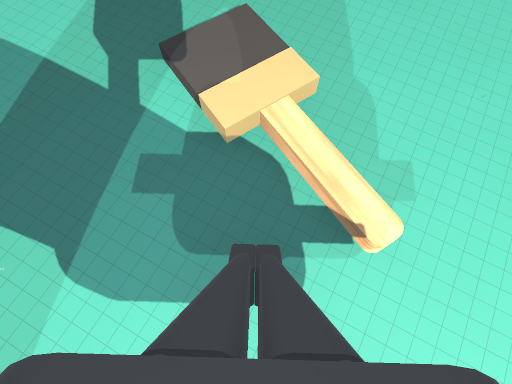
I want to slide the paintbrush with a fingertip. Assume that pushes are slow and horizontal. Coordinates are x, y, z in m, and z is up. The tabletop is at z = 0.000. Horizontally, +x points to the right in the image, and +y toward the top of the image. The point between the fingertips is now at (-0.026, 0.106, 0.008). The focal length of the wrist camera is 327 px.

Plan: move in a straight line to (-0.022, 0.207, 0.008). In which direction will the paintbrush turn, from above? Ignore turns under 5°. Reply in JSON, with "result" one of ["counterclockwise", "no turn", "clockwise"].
{"result": "no turn"}

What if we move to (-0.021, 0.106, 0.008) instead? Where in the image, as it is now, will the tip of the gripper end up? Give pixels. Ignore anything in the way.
(267, 262)

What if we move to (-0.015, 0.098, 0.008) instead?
(282, 283)
